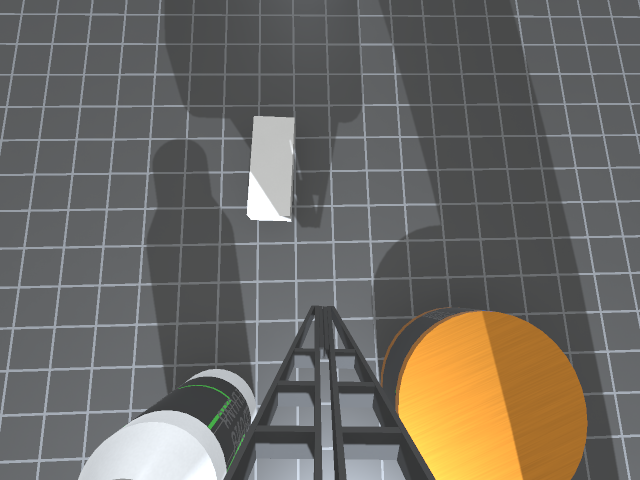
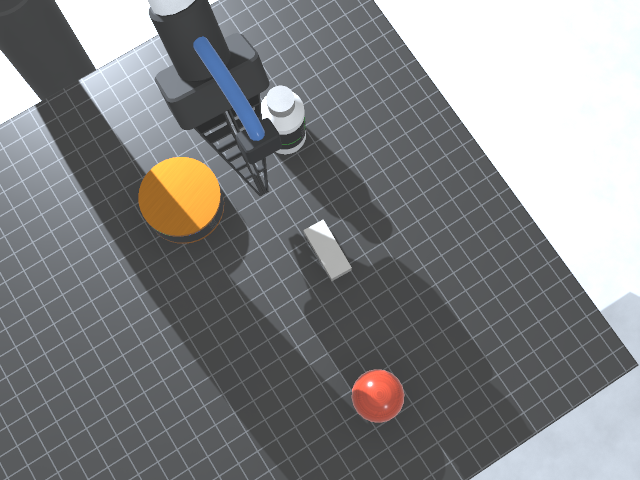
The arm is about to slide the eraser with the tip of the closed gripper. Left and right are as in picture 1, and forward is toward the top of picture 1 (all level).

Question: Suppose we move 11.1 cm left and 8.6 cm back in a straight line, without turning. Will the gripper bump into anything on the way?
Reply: Yes.
